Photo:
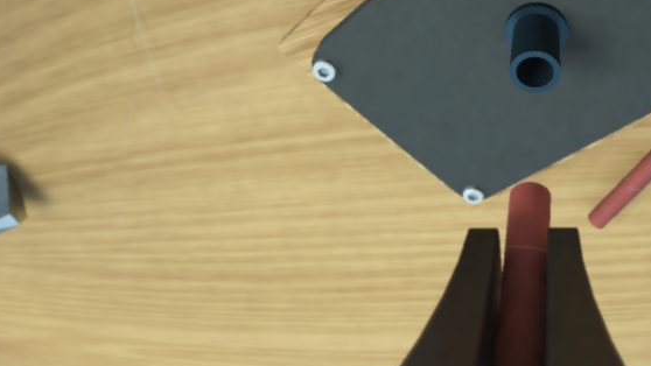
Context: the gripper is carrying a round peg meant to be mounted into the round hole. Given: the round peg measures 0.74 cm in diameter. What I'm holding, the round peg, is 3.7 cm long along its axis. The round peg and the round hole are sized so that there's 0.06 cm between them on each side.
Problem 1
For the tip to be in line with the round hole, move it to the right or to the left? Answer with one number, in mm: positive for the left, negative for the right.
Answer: 0.0
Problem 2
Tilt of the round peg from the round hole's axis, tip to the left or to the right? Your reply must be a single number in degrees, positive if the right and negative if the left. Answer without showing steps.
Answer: 1
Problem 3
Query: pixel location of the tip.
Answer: [530, 196]
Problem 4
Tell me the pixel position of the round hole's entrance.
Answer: [534, 72]
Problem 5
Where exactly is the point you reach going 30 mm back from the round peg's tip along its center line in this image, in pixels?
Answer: [520, 348]
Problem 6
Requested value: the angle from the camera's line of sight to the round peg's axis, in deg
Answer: 48°
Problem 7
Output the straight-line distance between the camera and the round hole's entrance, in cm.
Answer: 13.4 cm
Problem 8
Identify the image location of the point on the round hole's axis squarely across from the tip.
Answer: [530, 196]
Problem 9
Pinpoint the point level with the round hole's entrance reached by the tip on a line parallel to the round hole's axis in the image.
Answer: [534, 72]
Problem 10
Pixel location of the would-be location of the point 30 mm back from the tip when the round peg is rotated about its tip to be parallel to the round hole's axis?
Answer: [525, 346]
